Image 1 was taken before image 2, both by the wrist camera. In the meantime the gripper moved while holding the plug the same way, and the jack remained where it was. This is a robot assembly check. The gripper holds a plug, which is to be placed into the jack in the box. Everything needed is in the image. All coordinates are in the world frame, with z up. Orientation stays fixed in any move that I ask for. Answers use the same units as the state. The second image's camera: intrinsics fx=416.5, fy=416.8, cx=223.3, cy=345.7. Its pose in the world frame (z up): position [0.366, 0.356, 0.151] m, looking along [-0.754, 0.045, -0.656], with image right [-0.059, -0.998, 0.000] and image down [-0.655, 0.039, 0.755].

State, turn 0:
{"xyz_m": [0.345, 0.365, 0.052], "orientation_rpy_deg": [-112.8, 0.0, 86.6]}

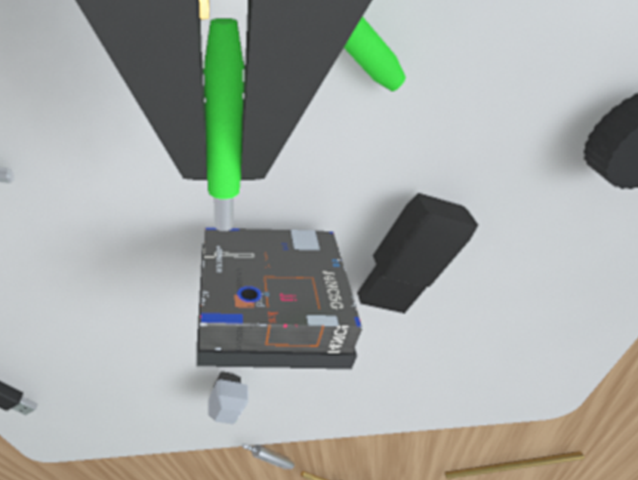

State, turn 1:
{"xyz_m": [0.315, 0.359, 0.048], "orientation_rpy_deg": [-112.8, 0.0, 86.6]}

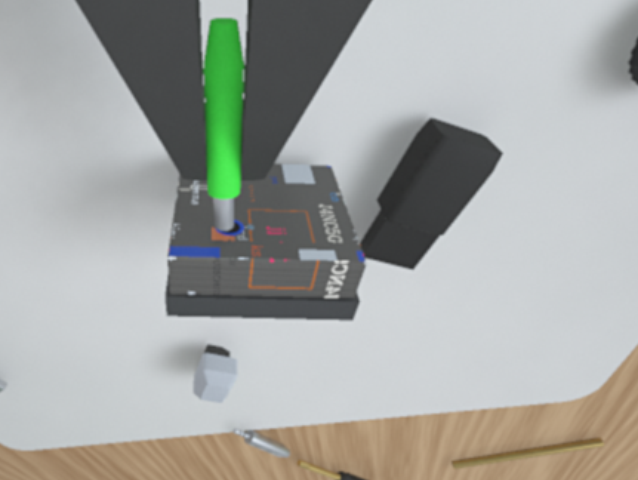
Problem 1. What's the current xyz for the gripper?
[0.315, 0.359, 0.048]

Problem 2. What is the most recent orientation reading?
[-112.8, 0.0, 86.6]

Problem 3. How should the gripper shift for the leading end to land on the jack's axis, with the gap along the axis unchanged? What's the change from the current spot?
[0.000, -0.002, -0.002]

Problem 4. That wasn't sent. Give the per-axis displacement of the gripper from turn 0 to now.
[-0.030, -0.006, -0.004]

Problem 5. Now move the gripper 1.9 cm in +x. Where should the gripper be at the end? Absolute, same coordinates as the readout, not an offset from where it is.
[0.334, 0.359, 0.048]
